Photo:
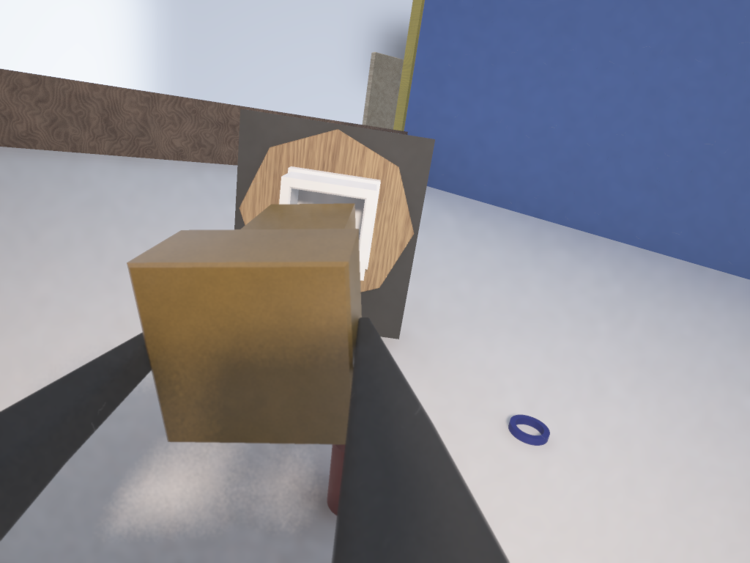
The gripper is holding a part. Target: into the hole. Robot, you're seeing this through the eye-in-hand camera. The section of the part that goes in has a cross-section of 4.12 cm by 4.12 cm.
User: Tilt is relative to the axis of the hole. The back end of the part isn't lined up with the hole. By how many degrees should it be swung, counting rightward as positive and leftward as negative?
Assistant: +2°

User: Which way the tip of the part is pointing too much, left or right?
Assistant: It points too much to the right.

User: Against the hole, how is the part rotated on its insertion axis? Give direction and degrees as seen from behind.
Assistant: Anticlockwise 9°

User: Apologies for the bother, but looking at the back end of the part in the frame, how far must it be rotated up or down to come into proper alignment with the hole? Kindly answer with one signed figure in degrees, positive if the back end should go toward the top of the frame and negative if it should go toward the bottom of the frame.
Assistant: +3°

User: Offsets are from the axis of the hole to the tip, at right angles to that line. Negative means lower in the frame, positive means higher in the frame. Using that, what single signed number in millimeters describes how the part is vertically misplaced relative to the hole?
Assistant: +1.2 mm
